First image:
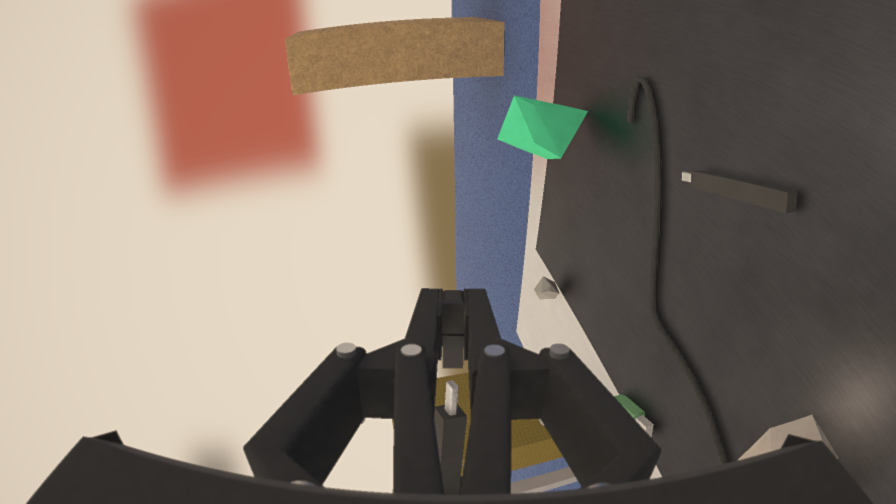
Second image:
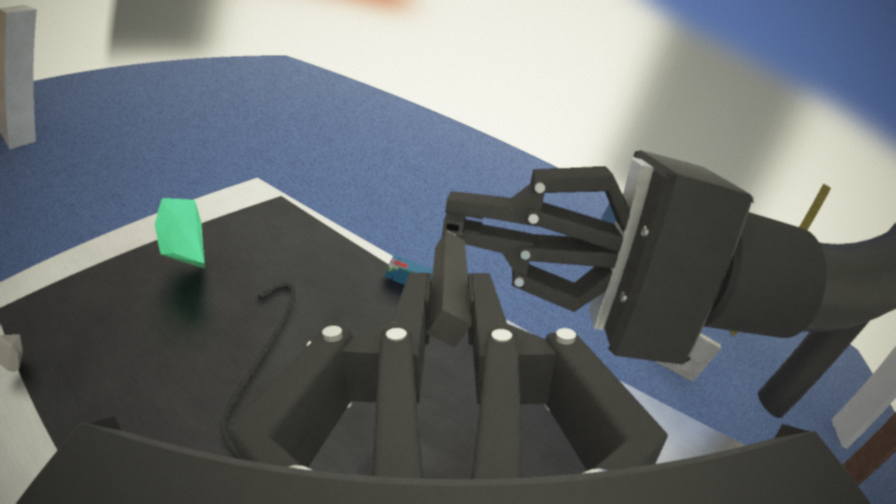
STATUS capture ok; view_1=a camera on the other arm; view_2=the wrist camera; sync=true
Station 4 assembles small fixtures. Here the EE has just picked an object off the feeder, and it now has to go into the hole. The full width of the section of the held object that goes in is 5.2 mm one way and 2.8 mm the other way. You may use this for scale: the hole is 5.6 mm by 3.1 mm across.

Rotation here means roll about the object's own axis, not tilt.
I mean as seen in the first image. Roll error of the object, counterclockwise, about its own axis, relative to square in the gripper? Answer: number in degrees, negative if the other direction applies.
30

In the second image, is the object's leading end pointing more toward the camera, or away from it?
Away
